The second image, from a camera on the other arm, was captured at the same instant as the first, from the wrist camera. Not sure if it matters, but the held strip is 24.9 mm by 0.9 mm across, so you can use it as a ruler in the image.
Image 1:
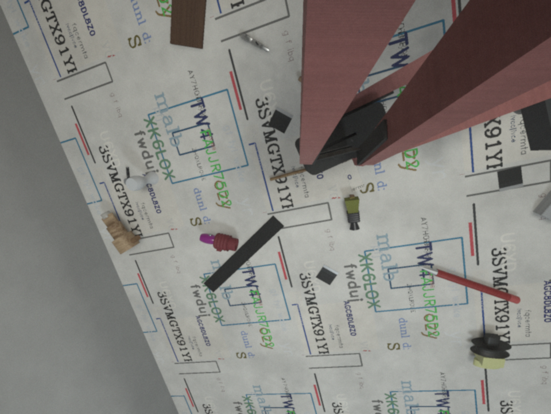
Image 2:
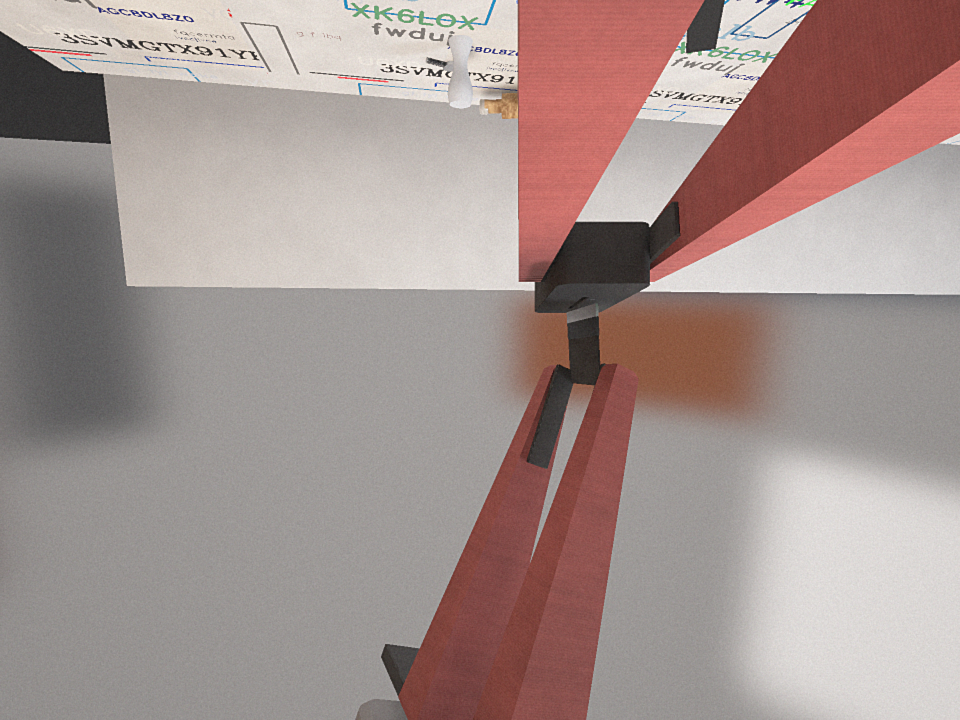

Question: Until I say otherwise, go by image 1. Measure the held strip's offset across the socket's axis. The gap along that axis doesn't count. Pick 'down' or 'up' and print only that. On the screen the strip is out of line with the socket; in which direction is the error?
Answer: down
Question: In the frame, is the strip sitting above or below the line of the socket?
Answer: Below
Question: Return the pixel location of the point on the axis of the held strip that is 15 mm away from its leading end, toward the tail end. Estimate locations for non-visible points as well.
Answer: (332, 153)
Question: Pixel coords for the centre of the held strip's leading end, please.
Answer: (327, 151)
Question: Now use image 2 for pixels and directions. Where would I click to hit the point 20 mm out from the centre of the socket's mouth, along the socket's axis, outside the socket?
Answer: (577, 365)
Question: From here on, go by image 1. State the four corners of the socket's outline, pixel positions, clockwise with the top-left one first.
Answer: (316, 150), (355, 131), (356, 134), (317, 152)
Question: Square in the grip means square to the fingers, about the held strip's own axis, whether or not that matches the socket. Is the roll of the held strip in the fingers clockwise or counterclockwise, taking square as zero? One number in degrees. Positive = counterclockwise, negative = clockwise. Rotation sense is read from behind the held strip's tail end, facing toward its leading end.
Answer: 15
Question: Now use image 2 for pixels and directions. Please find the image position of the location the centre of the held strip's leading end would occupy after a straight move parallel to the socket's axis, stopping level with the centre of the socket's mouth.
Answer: (581, 307)
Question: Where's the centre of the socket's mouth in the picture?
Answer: (577, 303)
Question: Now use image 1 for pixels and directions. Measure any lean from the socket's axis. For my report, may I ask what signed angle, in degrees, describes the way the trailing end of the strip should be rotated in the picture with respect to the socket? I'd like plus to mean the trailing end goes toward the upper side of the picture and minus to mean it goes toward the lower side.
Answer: +3°
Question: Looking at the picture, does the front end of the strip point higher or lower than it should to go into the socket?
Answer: higher
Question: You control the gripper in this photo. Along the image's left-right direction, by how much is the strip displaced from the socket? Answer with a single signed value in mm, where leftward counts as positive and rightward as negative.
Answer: +5.1 mm
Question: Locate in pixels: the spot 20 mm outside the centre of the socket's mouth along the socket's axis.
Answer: (345, 141)
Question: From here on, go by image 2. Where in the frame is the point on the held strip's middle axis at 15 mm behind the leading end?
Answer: (583, 352)
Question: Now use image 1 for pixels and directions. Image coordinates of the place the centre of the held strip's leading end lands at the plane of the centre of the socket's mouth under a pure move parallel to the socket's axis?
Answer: (327, 151)
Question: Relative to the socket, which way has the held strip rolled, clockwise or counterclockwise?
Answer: Clockwise
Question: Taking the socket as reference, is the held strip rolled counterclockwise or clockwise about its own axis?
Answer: Clockwise
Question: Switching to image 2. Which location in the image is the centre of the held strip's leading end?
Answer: (581, 308)
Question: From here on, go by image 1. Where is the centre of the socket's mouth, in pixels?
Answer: (336, 142)
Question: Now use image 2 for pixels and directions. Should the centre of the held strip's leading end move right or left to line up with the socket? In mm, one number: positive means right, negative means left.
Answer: -1.3
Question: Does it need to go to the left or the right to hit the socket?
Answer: left
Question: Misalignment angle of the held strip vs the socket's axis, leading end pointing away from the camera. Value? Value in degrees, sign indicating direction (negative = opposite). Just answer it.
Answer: -2
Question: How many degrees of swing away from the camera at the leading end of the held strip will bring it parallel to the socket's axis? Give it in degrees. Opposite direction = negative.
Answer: 2
